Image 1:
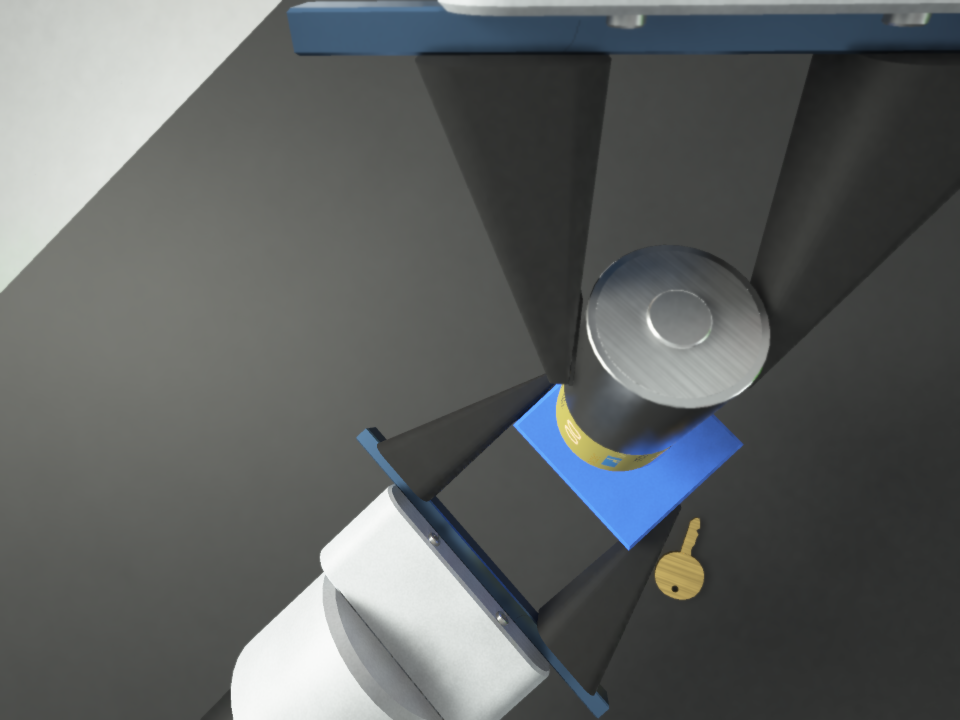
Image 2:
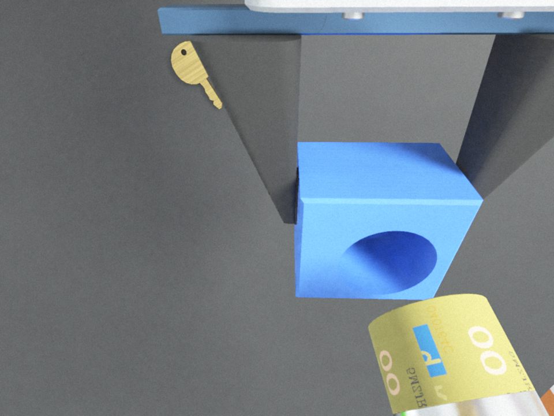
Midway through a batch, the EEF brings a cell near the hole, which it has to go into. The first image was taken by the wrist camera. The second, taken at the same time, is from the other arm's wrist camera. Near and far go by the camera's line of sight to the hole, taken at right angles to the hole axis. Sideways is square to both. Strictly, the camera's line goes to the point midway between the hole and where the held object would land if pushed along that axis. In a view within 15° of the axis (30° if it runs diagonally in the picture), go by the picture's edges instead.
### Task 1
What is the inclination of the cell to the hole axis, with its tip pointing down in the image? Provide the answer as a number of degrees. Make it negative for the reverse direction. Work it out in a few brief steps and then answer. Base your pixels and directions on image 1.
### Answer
Tip at (613, 413)
50 mm back along its center line: (661, 344)
If it were straight, that would be at (646, 413)
The difference has a component of 69.9 px up in the image
At about 5.05 px/mm, that's 69.9 / 5.05 = 13.8 mm
Its rear end leans asin(13.8 / 50) = 16° that way, so its tip points down in the image
Answer: 16
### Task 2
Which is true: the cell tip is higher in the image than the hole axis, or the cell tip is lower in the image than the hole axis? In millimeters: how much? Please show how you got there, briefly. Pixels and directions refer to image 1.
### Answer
Tip at (613, 413), hole at (625, 416)
Gap along the axis ≈ 21.9 mm
Pushed straight in, it lands at (605, 414)
Its miss has a component of 2.4 px up in the image
Scale that way ≈ 3.1 px/mm
Offset = 2.4 / 3.1 = 0.8 mm
Answer: 0.8 mm higher
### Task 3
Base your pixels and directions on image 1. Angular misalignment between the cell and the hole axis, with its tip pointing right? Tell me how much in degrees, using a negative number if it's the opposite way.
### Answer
-4
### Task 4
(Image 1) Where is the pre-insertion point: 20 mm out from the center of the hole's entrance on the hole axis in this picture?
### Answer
(636, 416)
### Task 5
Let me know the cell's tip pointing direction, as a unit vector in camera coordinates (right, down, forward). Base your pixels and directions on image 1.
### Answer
[0.03, 0.37, 0.93]
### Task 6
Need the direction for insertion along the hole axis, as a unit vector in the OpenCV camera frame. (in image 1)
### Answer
[0.11, 0.10, 0.99]
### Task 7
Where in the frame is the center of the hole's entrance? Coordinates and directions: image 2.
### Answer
(386, 265)
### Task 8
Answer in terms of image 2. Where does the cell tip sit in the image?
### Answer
(424, 315)
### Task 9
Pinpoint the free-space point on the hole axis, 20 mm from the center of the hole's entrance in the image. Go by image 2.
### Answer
(401, 317)
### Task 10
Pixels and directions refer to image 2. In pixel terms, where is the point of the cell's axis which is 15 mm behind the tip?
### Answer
(447, 372)
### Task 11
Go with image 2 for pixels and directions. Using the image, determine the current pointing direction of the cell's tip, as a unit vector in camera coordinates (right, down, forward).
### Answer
[-0.13, -0.80, 0.59]
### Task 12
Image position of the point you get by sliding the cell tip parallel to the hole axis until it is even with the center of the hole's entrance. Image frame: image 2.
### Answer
(403, 257)
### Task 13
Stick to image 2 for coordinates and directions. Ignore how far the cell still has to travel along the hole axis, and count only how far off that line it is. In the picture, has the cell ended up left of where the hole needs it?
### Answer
No
